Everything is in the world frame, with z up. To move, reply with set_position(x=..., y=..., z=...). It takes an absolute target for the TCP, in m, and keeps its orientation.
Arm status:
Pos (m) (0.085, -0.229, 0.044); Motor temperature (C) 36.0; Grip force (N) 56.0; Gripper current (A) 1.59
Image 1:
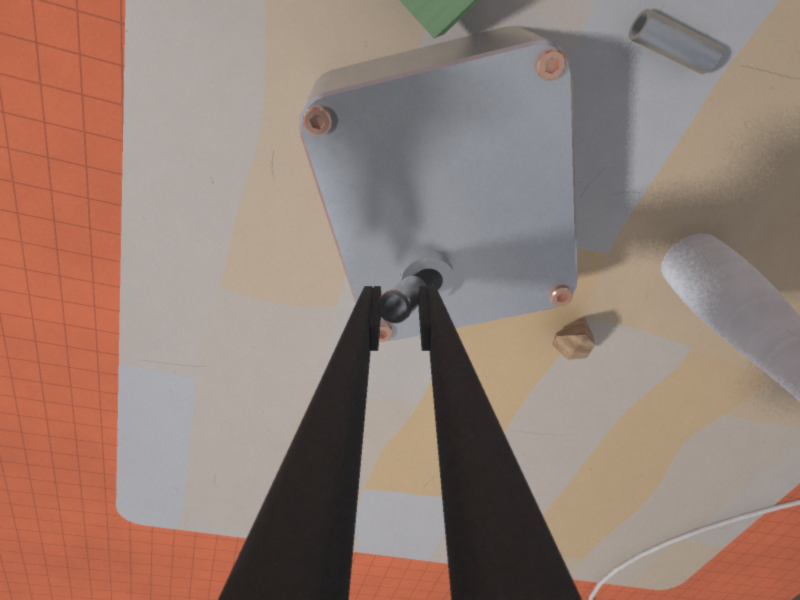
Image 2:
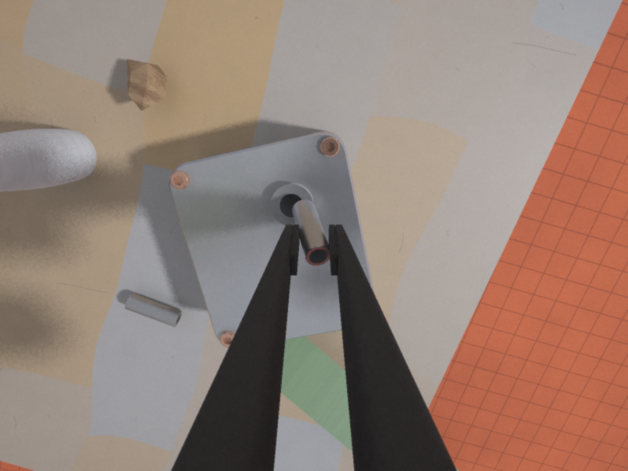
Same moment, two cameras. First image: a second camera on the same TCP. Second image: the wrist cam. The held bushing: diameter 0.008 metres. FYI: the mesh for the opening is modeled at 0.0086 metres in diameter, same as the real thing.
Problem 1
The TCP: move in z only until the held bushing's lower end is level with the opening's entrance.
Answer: set_position(x=0.085, y=-0.229, z=0.039)
